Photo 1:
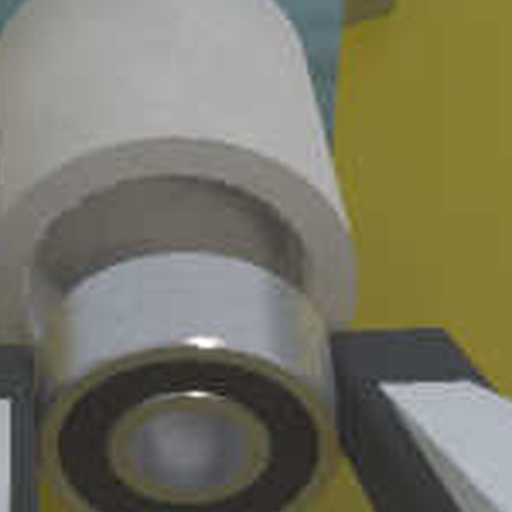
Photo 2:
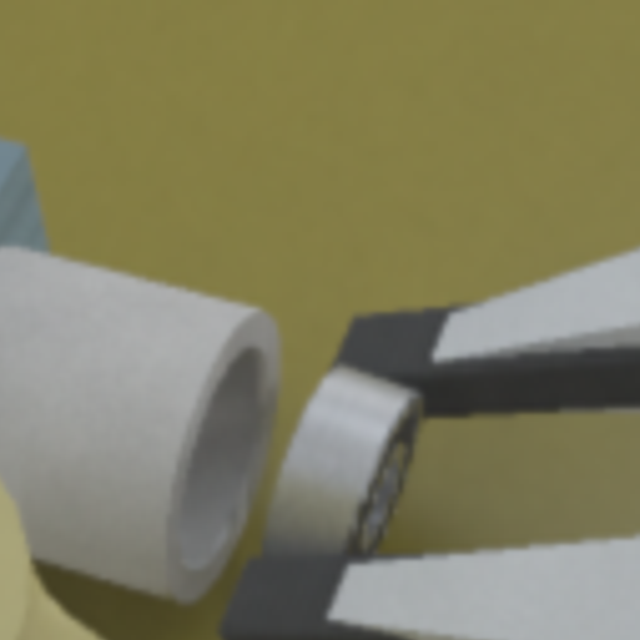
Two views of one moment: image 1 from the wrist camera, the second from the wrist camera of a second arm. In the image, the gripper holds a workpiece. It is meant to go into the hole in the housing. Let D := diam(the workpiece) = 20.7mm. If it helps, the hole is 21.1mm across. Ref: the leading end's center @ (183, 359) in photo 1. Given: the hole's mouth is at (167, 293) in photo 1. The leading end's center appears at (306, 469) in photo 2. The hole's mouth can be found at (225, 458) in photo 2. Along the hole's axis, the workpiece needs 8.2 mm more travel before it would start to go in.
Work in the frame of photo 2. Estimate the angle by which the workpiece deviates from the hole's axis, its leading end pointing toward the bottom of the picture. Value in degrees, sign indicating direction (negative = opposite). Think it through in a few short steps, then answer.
Leading end at (306, 469)
10 mm back along its center line: (404, 505)
If it were straight, that would be at (405, 498)
The difference has a component of 8.0 px toward the bottom of the picture
At about 10.71 px/mm, that's 8.0 / 10.71 = 0.7 mm
Its tail end leans asin(0.7 / 10) = 4° that way, so its leading end points toward the top of the picture
Final answer: -4

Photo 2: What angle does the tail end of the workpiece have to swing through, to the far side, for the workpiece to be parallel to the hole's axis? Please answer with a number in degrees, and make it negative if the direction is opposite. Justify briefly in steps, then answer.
If it were straight, the workpiece would be seen about 76° from end-on
It's seen about 78° from end-on
Its tail end leans 78 - 76 = 2° to the far side, so its leading end points to the near side
Final answer: -2

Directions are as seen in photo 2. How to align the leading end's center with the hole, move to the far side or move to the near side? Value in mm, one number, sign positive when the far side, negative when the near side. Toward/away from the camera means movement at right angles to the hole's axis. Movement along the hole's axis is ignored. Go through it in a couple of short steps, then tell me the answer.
Photo 2: leading end at (306, 469), hole at (225, 458)
Photo 1: leading end at (183, 359), hole at (167, 293)
Let g be the gap along the axis, d the offset away from photo 2's camera, and s the offset downward in photo 2
s ≈ -1.1 mm
In photo 2 it looks 7.6 mm out along the axis: 0.96 g + 0.28 d = 7.6
In photo 1 it looks 0.6 mm across the axis (right is positive): 0.47 d - 0.88 s = 0.6
Solving: g = 8.1 mm, d = -0.8 mm
Final answer: +0.8

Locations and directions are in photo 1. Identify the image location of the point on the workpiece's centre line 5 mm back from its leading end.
(186, 416)

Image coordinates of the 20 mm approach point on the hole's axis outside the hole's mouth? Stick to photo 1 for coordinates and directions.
(189, 504)

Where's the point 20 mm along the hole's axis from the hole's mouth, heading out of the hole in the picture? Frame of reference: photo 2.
(422, 514)

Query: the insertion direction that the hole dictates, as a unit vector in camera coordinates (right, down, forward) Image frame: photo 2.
[-0.92, -0.29, 0.27]

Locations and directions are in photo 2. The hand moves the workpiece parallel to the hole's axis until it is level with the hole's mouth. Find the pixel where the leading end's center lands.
(226, 447)

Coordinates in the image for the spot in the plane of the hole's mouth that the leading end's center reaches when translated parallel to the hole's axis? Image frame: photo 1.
(175, 281)
